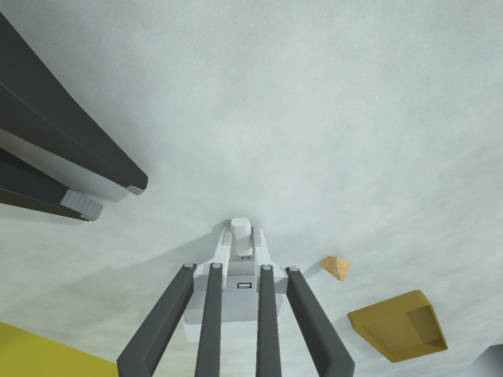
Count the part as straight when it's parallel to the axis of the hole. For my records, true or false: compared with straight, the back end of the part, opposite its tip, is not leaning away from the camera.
True
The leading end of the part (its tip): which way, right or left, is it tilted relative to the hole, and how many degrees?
Right, 7°
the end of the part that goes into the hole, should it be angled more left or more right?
left
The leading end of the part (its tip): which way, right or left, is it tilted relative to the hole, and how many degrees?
Right, 7°
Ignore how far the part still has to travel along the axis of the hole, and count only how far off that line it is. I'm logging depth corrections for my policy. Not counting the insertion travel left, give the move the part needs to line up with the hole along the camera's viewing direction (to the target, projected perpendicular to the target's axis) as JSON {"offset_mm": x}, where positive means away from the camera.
{"offset_mm": -15.8}
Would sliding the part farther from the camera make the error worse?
Yes
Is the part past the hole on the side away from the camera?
Yes
